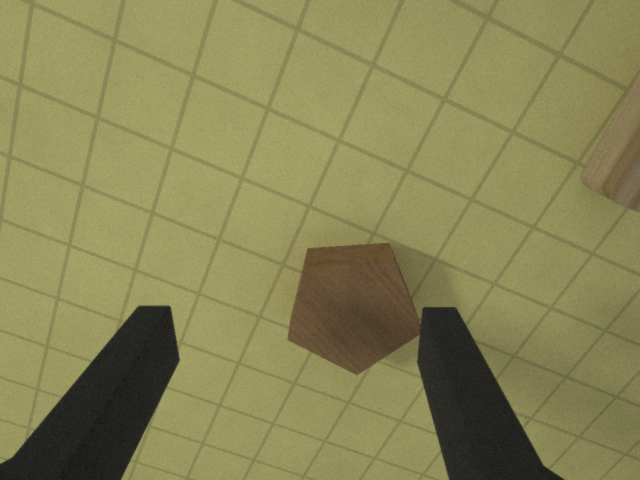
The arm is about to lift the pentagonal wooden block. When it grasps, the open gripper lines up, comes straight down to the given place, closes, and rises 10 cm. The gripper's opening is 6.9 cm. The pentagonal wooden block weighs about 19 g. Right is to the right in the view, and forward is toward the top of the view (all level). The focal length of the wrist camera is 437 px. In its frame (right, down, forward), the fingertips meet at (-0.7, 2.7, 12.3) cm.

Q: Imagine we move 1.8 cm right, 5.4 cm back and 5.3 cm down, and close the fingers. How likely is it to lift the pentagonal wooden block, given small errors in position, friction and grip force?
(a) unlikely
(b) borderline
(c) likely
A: a

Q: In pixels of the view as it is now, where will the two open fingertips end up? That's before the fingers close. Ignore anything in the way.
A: (271, 365) and (427, 367)

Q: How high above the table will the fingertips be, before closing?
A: 0.3 cm
